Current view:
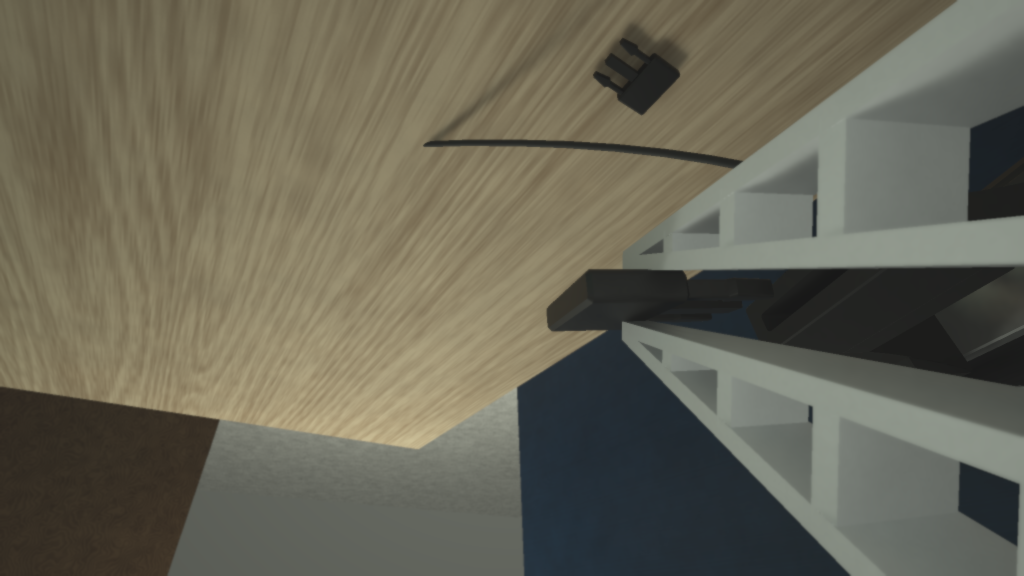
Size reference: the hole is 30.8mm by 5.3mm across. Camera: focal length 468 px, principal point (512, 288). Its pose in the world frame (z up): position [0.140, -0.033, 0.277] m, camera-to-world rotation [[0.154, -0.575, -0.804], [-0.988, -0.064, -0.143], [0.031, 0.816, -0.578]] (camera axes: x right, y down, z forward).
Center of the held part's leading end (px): (735, 302)
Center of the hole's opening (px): (803, 291)
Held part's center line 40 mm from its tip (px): (584, 304)
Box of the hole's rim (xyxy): [760, 241, 858, 333]
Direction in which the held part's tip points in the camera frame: [0.98, -0.01, 0.19]
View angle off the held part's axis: 54°
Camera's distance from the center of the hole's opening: 13.0 cm
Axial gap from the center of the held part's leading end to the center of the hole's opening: 10.5 mm
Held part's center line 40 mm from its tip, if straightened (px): (584, 304)
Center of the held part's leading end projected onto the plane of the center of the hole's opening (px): (771, 301)

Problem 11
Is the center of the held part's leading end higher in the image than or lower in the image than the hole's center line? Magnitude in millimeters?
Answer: Lower, 2.4 mm

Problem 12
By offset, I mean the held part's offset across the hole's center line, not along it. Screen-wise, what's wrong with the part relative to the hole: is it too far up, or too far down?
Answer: It's too far down on the screen.

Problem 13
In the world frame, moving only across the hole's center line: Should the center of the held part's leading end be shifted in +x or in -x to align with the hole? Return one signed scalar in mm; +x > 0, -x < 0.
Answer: +9.9

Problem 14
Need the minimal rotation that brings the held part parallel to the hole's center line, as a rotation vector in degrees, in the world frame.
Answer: [0, 0, 0]

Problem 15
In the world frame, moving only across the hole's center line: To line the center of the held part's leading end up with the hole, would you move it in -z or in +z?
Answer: +z

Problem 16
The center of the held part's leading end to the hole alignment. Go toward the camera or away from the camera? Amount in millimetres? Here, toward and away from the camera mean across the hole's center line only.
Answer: Toward, 10.3 mm

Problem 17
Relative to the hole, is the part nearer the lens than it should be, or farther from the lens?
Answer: Farther

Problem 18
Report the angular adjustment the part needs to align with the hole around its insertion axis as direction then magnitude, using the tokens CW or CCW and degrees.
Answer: CCW 18

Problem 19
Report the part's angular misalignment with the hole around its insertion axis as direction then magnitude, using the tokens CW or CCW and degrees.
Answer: CW 18

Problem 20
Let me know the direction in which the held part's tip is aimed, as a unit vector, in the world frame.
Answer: [0.00, -1.00, -0.08]

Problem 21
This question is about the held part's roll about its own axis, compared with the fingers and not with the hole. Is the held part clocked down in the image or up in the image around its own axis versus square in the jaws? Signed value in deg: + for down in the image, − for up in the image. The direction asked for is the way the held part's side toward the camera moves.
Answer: -18
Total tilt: 0°
